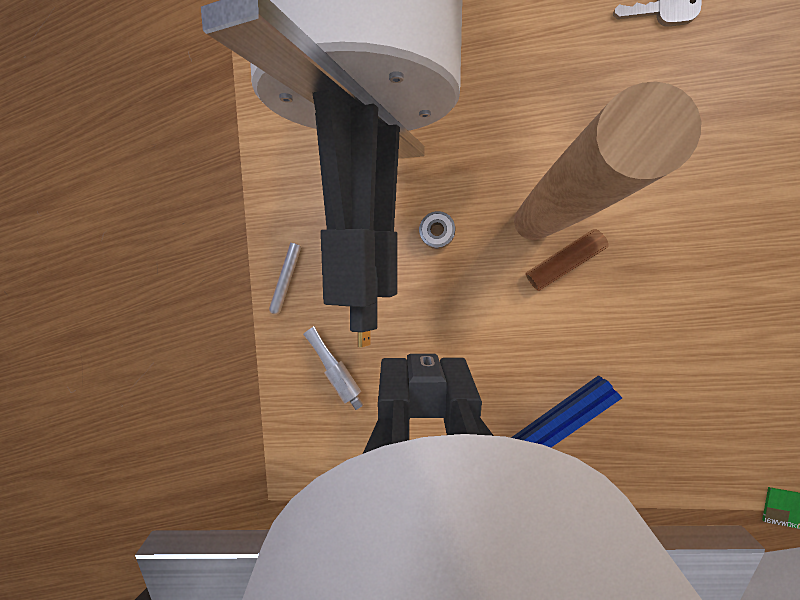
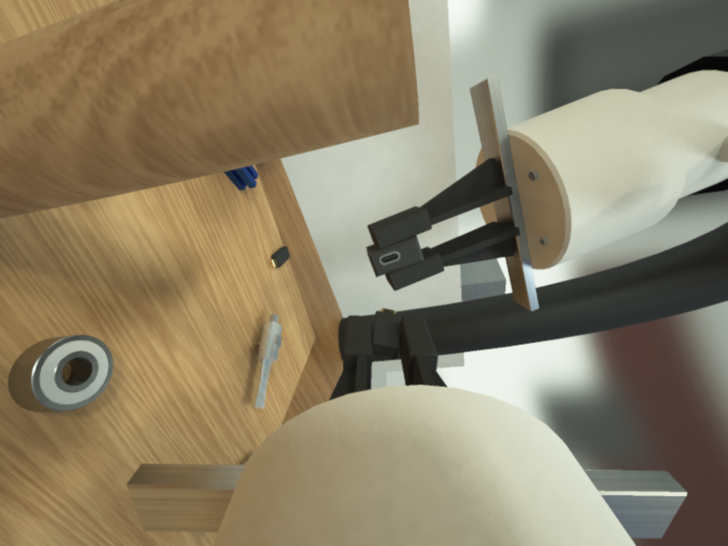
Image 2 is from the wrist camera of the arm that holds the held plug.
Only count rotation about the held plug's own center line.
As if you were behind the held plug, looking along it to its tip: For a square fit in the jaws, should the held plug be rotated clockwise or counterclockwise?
counterclockwise

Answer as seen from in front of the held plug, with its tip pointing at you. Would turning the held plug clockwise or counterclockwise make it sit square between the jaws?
clockwise

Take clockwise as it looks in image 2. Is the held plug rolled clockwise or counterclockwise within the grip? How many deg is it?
clockwise, 8 degrees
